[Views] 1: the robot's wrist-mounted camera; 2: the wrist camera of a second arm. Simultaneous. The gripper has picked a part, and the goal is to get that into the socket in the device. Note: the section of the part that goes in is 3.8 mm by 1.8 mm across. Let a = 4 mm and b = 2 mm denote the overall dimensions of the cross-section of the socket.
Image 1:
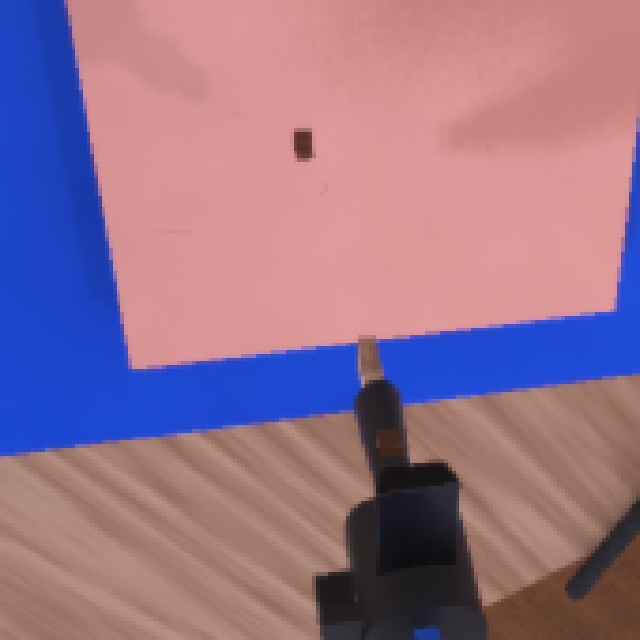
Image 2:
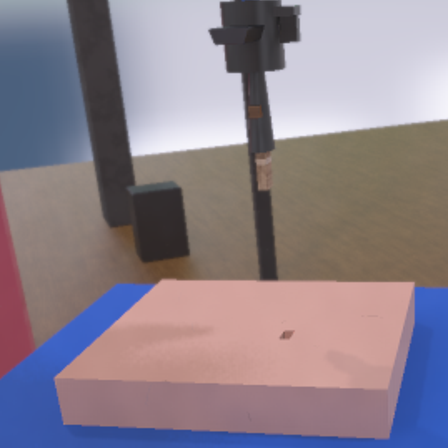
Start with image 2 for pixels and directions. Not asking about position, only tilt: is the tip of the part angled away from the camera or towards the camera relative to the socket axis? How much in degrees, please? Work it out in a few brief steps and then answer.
If it were straight, the part would be seen about 78° from end-on
It's seen about 78° from end-on
Its rear end leans 78 - 78 = 0°
So: 0°
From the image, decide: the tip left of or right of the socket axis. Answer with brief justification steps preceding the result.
Tip at (265, 187), socket at (286, 334)
Gap along the axis ≈ 27.5 mm
Pushed straight in, it lands at (277, 327)
Its miss has a component of 8.5 px left
Scale that way ≈ 5.2 px/mm
Offset = 8.5 / 5.2 = 1.6 mm
So: Left
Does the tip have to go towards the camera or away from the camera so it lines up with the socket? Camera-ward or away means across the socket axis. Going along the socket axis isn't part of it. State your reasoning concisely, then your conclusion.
Image 2: tip at (265, 187), socket at (286, 334)
Image 1: tip at (366, 350), socket at (303, 145)
Let g be the gap along the axis, d the offset away from image 2's camera, and s the offset to the right in image 2
s ≈ -1.6 mm
In image 2 it looks 26.9 mm out along the axis: 0.92 g + 0.39 d = 26.9
In image 1 it looks 19.8 mm out along the axis: 0.62 g + 0.78 d + 0.13 s = 19.8
Solving: g = 27.7 mm, d = 3.6 mm
So: Towards
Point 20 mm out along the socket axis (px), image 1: (327, 272)
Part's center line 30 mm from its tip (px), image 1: (422, 628)
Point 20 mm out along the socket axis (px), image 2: (278, 233)
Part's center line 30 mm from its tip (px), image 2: (251, 9)
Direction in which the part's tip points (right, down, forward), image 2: [0.05, 0.92, 0.39]
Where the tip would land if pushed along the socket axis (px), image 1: (329, 168)
